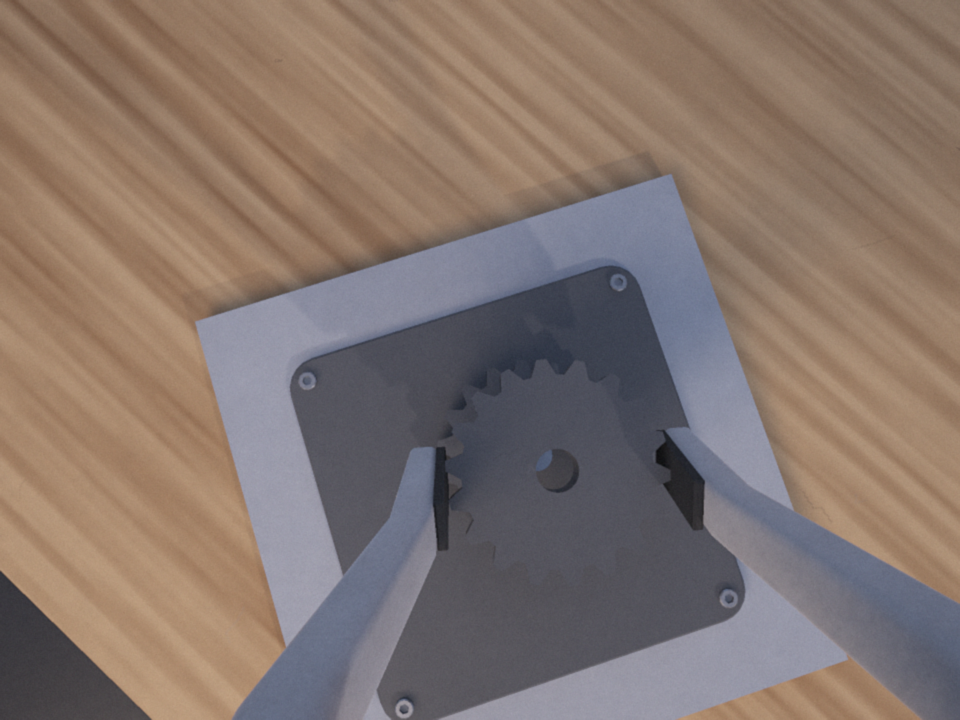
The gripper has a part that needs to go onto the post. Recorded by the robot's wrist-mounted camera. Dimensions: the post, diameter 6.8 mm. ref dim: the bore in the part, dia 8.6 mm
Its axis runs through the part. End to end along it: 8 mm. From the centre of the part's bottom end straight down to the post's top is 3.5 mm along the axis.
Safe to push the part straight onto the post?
No. Move the part 3 mm left and 3 mm up in the image. Then slide it straight on.
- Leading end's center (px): (553, 468)
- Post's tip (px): (536, 455)
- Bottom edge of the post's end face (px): (536, 471)
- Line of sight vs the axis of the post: 6°
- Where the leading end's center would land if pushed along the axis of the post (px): (551, 467)
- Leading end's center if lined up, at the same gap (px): (538, 455)
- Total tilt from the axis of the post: 1°
